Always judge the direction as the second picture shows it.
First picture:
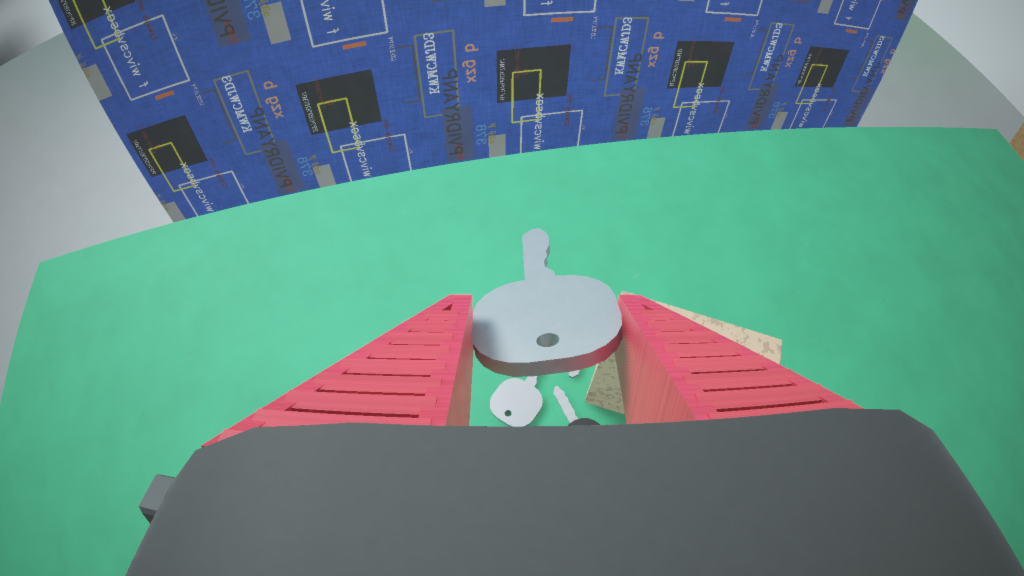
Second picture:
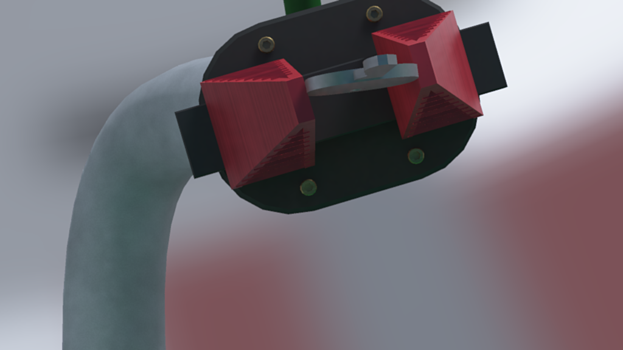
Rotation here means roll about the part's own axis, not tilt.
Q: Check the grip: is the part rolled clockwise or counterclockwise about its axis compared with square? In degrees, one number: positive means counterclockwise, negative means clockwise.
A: -9
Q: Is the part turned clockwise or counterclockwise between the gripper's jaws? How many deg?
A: 9° clockwise
